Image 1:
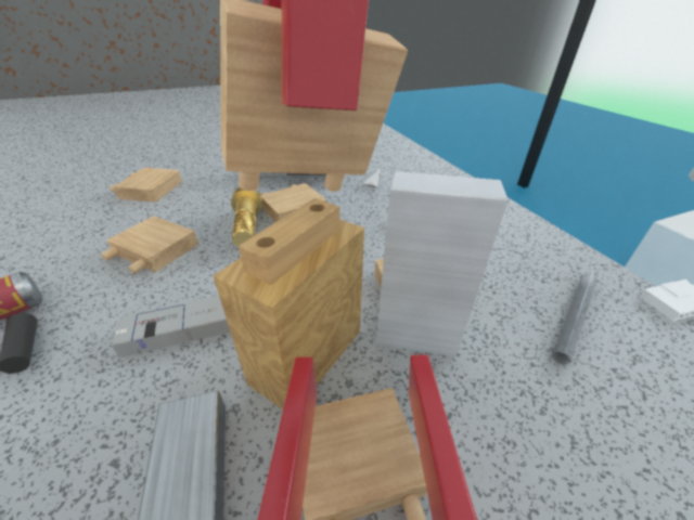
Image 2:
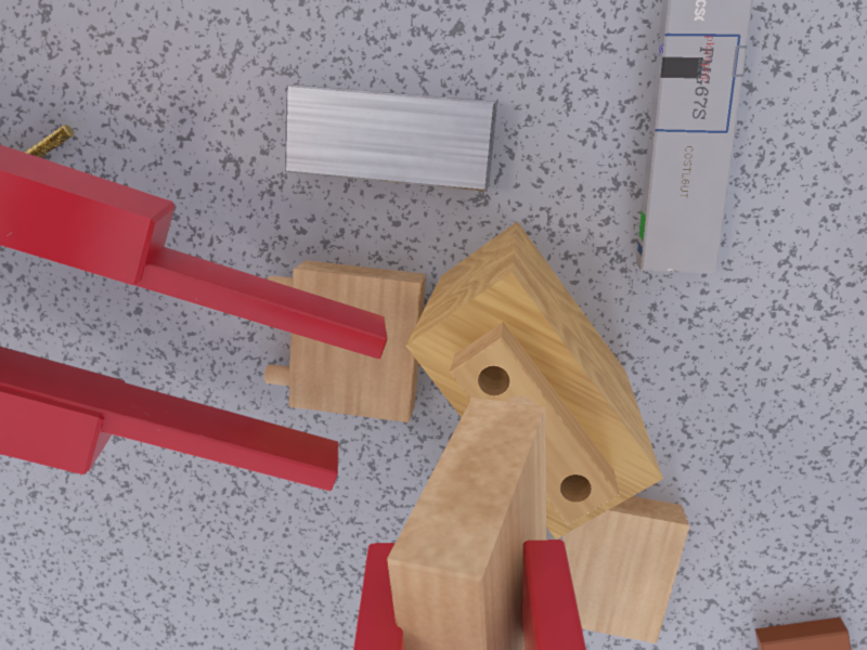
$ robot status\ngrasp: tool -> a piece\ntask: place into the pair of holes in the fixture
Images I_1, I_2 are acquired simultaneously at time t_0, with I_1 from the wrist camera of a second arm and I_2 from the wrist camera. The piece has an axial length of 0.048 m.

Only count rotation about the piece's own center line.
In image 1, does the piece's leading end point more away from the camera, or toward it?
Away
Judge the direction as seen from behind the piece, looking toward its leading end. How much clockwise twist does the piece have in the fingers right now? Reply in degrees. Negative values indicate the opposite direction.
-2
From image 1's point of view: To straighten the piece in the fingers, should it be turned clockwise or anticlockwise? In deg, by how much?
2° clockwise
